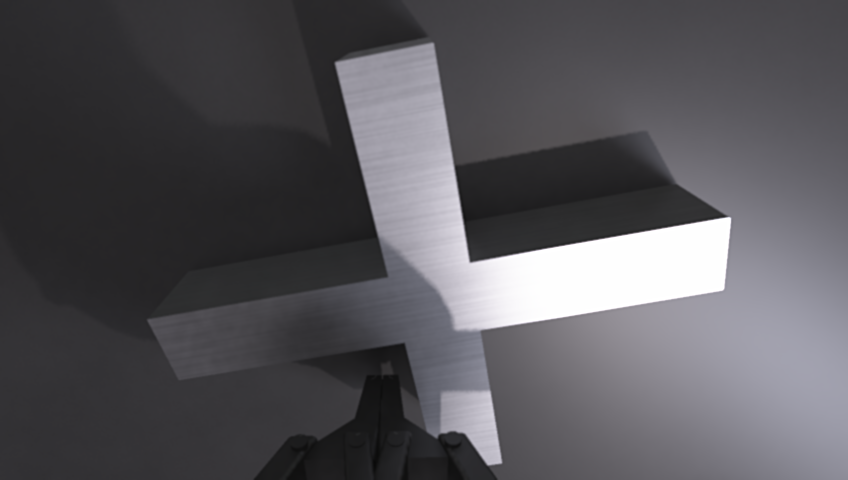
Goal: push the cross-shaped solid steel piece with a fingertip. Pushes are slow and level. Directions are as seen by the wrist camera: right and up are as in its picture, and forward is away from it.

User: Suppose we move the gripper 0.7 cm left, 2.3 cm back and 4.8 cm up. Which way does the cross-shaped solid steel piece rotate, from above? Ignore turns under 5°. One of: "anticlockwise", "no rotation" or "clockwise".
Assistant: clockwise

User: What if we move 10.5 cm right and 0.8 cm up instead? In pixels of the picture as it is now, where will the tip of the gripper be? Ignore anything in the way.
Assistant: [703, 377]
